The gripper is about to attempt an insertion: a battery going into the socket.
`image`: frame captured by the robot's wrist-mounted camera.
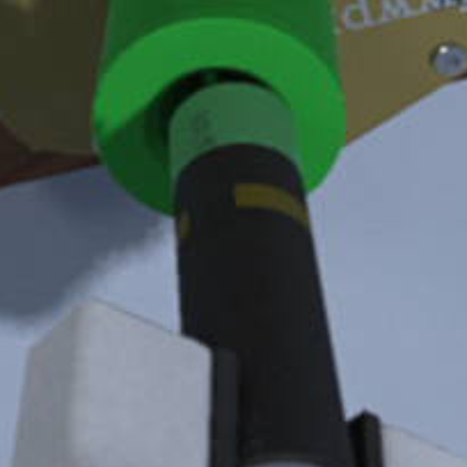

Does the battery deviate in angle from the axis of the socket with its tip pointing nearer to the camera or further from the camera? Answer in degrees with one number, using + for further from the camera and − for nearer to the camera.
-4
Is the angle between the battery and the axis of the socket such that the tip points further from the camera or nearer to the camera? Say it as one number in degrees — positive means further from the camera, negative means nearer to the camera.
-4
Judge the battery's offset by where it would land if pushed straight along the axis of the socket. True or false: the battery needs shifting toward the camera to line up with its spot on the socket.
False
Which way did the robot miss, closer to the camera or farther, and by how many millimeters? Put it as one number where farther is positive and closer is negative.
-2.5 mm
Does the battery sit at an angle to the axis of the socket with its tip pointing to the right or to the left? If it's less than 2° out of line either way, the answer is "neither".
Left
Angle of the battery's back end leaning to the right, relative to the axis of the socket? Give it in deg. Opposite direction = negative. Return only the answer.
5
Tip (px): (231, 130)
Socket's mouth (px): (218, 129)
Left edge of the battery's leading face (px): (168, 132)
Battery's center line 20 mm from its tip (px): (245, 255)
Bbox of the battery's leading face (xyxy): [169, 81, 293, 177]
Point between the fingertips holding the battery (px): (265, 405)
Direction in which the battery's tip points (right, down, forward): [-0.09, -0.63, 0.77]
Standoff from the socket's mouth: 3.7 mm
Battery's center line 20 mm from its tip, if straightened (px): (230, 244)
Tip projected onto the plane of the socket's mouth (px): (231, 112)
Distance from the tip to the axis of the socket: 2.9 mm
